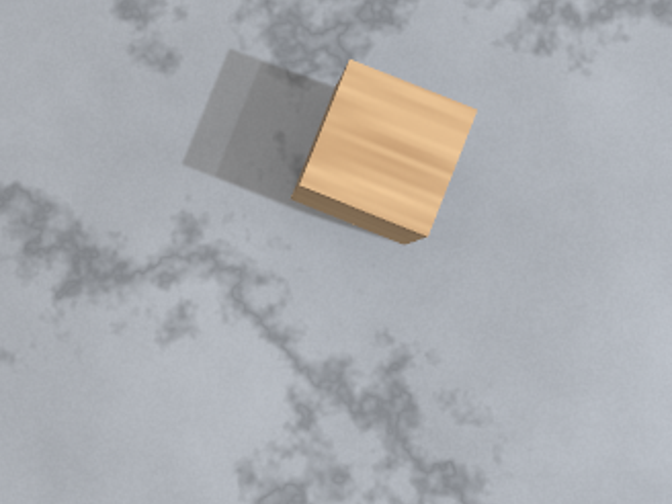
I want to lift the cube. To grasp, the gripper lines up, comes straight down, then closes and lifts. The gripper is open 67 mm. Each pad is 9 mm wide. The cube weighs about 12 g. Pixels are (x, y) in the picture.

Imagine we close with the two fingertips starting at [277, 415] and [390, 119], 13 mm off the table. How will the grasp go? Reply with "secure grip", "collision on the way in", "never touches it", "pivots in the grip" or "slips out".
collision on the way in
